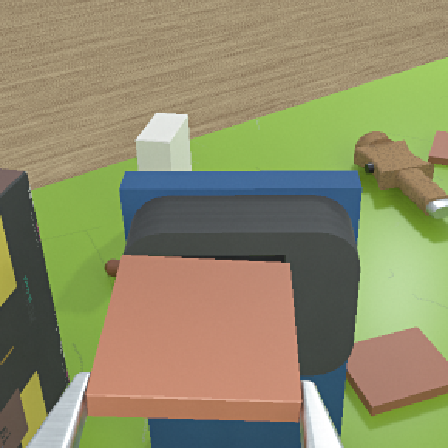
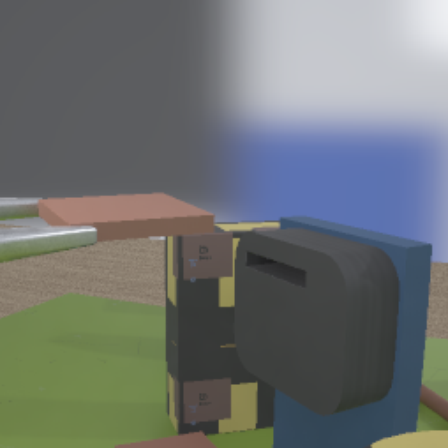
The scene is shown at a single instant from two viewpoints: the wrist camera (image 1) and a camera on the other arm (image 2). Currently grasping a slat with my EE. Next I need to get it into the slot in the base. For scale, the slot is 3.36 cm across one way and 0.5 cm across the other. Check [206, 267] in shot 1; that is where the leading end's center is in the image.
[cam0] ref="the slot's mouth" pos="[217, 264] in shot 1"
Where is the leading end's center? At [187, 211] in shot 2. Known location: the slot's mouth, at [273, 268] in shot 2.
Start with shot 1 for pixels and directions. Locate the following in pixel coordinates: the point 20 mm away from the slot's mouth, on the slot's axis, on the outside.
[214, 315]
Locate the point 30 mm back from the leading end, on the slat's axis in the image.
[197, 372]
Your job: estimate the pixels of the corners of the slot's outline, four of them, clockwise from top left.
[148, 256], [285, 255], [284, 272], [150, 273]
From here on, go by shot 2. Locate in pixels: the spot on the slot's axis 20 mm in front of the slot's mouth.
[215, 275]
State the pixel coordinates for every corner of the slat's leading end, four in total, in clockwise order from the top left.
[163, 193], [215, 214], [214, 232], [163, 208]
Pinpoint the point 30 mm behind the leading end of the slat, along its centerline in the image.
[83, 217]
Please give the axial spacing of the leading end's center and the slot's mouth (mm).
28.8 mm
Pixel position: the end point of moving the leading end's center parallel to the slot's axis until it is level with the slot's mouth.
[274, 205]
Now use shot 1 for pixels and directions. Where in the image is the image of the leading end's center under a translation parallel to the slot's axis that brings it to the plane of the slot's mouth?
[212, 197]
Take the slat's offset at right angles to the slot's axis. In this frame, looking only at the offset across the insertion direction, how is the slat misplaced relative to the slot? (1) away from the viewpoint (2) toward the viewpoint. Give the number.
2
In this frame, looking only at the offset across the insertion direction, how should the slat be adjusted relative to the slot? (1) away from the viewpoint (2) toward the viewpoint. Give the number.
1
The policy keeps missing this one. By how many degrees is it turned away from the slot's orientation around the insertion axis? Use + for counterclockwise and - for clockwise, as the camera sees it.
-4°
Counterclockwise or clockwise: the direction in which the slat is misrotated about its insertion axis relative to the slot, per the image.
clockwise
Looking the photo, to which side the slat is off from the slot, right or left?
Left
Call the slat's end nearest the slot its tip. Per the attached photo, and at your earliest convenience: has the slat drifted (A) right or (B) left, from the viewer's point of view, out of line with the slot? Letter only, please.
B
